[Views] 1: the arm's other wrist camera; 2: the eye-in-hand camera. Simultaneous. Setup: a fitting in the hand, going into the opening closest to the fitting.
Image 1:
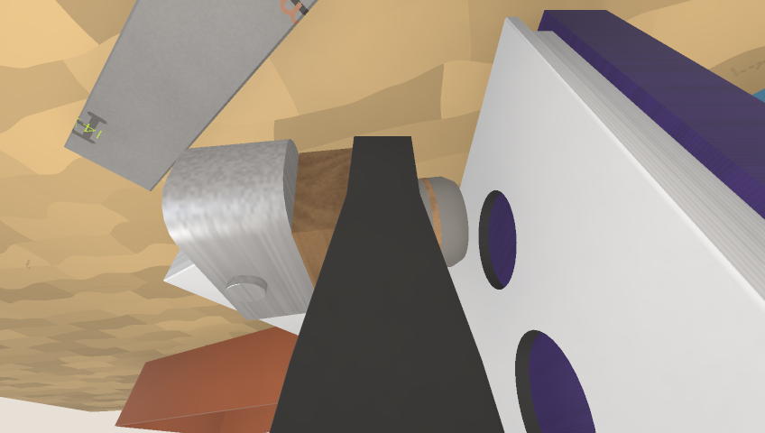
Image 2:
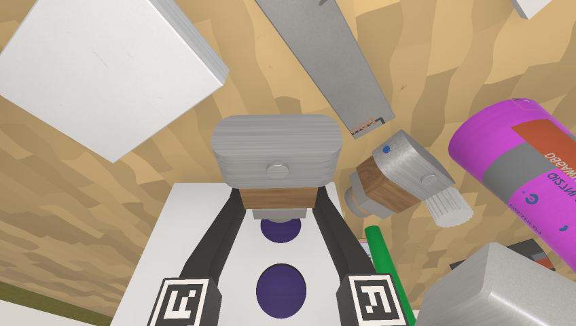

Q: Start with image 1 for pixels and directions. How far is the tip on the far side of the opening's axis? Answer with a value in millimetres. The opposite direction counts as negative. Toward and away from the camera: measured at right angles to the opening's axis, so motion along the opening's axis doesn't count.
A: 5
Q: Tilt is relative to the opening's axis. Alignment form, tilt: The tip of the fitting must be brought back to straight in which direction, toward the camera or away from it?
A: The tip must be brought back 3.3° toward the camera.
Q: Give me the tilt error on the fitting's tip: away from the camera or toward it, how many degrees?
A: Away from the camera, 3.3°
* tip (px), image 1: (453, 220)
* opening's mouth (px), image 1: (494, 239)
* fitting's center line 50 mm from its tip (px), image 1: (270, 241)
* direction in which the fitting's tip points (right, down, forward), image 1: [0.99, -0.11, 0.07]
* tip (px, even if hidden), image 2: (280, 205)
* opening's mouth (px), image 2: (280, 223)
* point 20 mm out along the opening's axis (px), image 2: (280, 204)
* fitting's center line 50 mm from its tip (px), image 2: (278, 151)
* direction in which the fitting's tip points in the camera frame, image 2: [-0.01, 0.64, 0.77]
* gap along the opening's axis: 9 mm
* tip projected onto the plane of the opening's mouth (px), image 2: (280, 214)
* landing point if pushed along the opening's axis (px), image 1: (487, 220)
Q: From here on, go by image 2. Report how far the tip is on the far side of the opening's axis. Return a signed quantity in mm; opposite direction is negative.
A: 7
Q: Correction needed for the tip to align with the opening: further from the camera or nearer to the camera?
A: nearer
